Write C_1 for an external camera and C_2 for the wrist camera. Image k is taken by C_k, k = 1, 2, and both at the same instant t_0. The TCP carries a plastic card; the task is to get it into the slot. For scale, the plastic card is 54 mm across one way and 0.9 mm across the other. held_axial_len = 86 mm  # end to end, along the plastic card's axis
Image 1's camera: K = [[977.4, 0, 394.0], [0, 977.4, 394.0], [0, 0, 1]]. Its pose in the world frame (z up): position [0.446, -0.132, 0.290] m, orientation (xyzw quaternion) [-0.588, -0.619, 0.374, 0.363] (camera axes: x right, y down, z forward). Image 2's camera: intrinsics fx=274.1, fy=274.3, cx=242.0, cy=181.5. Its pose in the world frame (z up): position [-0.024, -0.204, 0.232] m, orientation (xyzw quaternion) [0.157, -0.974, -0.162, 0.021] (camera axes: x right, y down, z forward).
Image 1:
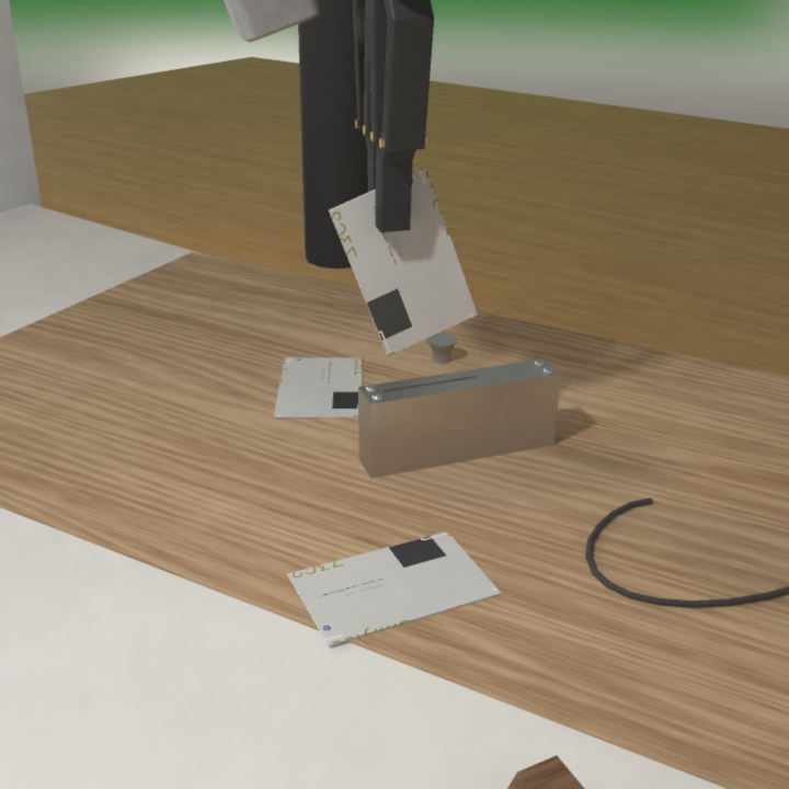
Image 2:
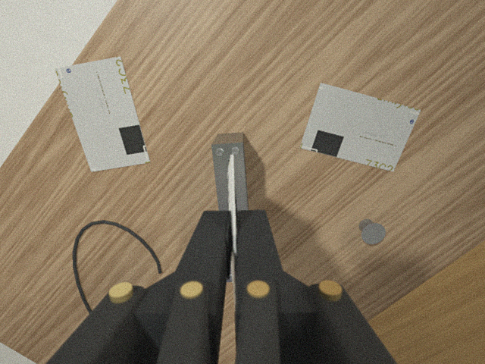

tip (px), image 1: (432, 335)
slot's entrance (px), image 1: (431, 383)
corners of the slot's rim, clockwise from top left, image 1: (383, 389), (476, 375), (478, 377), (385, 392)
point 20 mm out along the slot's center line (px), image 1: (432, 350)
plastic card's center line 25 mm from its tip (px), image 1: (417, 294)
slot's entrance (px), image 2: (234, 197)
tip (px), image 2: (229, 214)
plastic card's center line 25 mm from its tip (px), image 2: (230, 218)
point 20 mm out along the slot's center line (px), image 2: (232, 208)
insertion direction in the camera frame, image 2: [0.01, -0.32, 0.95]
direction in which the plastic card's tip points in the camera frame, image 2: [-0.07, 0.02, 1.00]
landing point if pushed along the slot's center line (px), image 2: (231, 196)
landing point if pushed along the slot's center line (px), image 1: (431, 384)

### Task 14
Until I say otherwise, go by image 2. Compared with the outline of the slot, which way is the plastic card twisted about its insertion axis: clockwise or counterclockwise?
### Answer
It's twisted clockwise.

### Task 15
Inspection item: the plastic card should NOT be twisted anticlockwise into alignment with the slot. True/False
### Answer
False

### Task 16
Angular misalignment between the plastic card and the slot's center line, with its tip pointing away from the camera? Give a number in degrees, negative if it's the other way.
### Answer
20

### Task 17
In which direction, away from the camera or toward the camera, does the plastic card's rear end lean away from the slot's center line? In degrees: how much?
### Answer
20° toward

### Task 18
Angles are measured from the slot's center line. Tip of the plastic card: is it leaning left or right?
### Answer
Left.

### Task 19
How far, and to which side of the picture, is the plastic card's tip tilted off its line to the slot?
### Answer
2° to the left

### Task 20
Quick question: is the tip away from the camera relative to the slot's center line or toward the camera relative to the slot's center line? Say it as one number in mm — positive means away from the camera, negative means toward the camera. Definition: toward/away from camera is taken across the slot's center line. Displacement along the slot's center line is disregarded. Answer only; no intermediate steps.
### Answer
-0.6
